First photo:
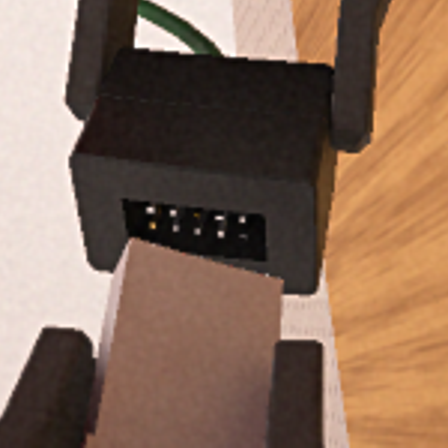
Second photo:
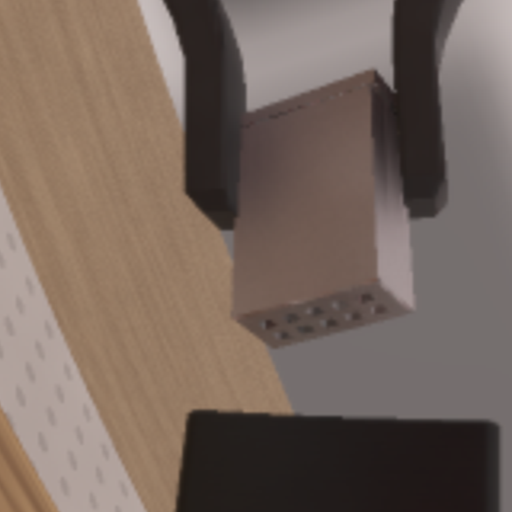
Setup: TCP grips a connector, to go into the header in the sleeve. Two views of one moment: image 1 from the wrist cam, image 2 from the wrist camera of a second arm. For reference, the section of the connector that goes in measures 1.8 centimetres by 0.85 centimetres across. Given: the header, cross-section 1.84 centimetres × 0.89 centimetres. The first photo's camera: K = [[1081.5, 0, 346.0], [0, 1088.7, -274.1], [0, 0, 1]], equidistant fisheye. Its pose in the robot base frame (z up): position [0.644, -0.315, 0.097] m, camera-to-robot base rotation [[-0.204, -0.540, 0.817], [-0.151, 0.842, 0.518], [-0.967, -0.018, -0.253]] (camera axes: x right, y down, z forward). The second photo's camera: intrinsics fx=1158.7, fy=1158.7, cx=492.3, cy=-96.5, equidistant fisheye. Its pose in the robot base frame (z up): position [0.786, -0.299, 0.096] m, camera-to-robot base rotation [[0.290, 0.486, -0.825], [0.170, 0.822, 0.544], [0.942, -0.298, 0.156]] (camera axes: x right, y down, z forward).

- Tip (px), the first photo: (196, 278)
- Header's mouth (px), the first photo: (194, 231)
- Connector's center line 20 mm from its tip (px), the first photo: (179, 424)
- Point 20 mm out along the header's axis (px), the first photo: (159, 350)
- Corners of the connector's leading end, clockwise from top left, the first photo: (131, 235), (283, 278), (258, 317), (111, 276)
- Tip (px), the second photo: (322, 317)
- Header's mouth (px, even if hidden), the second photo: (352, 449)
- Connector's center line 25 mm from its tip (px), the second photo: (320, 135)
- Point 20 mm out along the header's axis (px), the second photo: (362, 284)
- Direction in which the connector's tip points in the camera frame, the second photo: [0.10, 0.66, -0.75]
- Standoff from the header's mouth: 13.1 mm
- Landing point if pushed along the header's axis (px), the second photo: (313, 430)
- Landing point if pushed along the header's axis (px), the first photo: (217, 202)
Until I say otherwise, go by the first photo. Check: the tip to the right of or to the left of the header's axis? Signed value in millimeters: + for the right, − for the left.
1.8
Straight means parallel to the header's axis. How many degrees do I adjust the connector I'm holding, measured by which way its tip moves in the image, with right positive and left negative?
7°
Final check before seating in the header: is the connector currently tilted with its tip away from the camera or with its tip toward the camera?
It is tilted with its tip 2° toward the camera.
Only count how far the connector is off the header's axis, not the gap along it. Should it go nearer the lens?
No
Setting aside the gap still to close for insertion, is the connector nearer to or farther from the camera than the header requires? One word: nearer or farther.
nearer
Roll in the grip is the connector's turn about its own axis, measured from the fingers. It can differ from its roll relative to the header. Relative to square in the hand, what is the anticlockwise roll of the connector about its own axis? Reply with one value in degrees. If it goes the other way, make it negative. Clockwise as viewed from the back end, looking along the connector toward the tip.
-22
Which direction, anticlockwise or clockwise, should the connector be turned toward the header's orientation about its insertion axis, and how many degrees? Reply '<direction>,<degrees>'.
anticlockwise,22
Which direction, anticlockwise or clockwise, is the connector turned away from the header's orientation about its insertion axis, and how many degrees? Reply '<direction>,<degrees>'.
clockwise,22
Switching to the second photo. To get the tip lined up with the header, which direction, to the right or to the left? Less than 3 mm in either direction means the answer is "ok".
Right
